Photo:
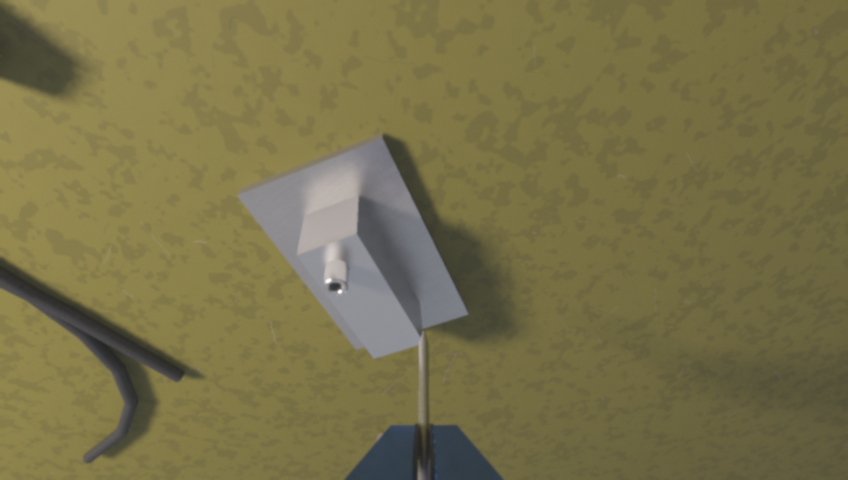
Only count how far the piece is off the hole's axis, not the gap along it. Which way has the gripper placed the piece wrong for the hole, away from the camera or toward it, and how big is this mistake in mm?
Away from the camera, 17.8 mm.

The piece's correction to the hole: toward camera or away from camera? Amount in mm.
Toward camera, 17.8 mm.

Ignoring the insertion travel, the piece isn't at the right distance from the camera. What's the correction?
Bring it closer to the camera.

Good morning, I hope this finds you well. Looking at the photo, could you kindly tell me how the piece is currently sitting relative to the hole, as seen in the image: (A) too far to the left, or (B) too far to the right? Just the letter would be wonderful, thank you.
B

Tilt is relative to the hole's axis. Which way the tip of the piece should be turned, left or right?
It should be turned to the left.

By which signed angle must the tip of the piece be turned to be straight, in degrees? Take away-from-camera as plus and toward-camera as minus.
+9°

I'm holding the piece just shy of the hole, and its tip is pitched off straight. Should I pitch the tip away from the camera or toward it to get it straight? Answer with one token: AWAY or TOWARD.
AWAY
